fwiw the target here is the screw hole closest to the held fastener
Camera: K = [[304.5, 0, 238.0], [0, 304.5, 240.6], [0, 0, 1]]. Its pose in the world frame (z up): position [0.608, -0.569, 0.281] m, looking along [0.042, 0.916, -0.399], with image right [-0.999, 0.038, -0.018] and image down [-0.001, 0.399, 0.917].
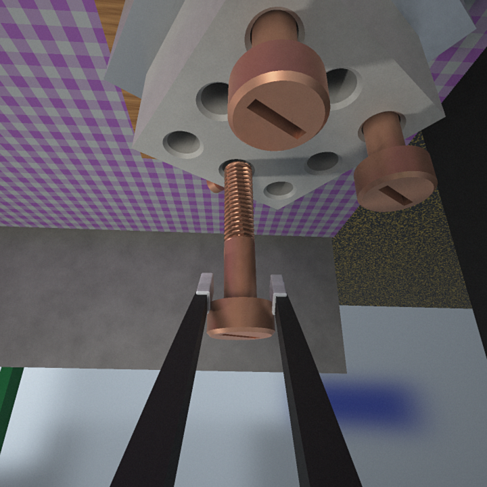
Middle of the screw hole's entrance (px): [236, 170]
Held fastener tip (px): [238, 169]
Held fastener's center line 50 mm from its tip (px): [239, 251]
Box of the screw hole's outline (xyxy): [222, 161, 251, 179]
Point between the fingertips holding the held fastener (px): [241, 283]
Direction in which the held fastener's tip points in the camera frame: [-0.01, -0.91, 0.42]
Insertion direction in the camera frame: [0.02, -0.92, 0.40]

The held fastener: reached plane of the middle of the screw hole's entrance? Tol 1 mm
Yes
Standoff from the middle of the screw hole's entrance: 0.4 mm
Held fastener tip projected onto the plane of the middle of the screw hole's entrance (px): [238, 169]

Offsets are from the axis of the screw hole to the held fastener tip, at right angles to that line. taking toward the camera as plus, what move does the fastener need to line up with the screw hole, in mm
-1.6 mm

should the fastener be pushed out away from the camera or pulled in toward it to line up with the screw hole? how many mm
pushed out away from the camera, 1.6 mm

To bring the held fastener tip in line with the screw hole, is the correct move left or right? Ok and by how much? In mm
Left, 0.9 mm

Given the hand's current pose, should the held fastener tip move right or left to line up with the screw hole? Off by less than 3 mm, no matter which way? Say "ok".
ok

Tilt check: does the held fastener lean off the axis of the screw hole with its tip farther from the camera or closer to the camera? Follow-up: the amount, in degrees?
Farther, 1.1 degrees

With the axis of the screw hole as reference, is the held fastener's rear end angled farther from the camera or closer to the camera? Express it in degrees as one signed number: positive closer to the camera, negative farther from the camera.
+1.1

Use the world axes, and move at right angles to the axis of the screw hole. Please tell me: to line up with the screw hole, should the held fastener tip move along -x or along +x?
+x

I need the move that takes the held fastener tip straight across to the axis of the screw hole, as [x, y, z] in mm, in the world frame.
[0.9, 1.6, 0.0]

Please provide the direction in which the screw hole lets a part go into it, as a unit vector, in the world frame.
[0.00, 0.00, -1.00]
